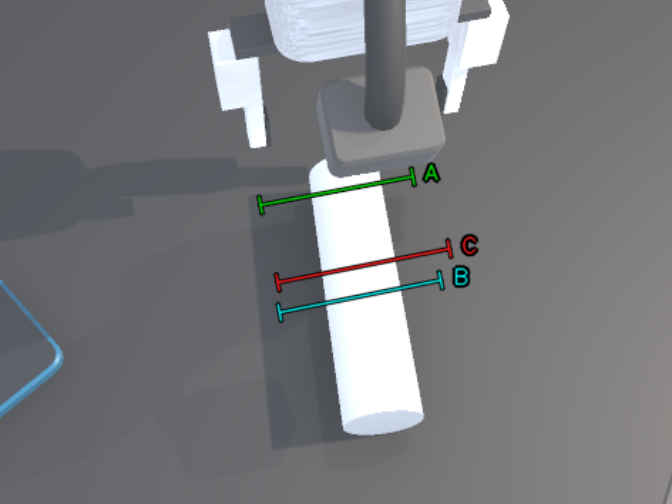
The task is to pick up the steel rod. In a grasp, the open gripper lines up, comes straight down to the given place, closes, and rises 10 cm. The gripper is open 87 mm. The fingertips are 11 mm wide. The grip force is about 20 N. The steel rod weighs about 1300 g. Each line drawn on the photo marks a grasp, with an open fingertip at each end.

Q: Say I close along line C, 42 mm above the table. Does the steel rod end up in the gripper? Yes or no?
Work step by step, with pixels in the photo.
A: Open fingertips: (277, 282) and (449, 248)
Way in: clear.
Between the pads: nothing. They close 3 mm short of it.
Answer: No
